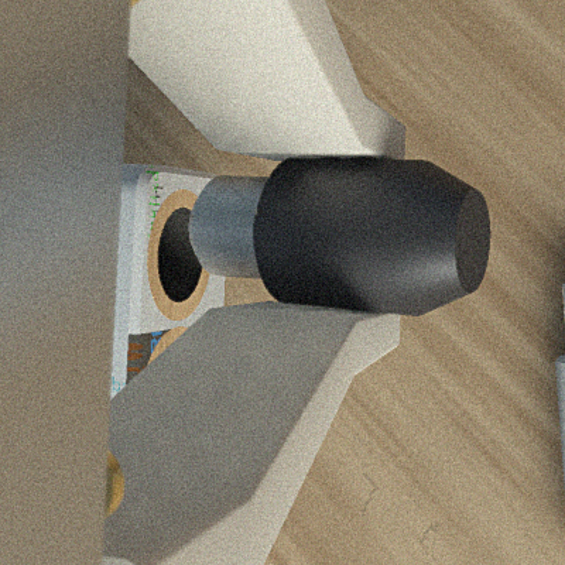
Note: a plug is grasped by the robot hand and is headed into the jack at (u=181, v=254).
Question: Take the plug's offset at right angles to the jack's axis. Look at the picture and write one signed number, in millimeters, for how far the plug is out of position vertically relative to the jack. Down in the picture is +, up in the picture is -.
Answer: -4.7 mm

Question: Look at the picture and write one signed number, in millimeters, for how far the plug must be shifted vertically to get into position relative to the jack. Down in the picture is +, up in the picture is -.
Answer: +4.7 mm

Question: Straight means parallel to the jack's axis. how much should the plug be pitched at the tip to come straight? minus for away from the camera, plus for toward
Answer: +7°

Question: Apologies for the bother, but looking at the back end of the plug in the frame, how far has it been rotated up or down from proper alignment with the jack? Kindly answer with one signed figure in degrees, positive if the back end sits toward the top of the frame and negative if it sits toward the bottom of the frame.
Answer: -2°

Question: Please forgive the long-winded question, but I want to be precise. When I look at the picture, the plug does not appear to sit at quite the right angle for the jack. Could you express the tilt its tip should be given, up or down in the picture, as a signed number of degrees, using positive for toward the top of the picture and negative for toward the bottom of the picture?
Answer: -2°

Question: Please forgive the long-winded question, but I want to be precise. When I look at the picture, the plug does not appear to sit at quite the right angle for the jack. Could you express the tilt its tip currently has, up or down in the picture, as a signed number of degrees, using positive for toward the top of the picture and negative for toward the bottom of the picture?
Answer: +2°

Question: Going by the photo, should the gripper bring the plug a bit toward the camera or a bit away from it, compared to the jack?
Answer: A bit away from the camera, 10.9 mm.
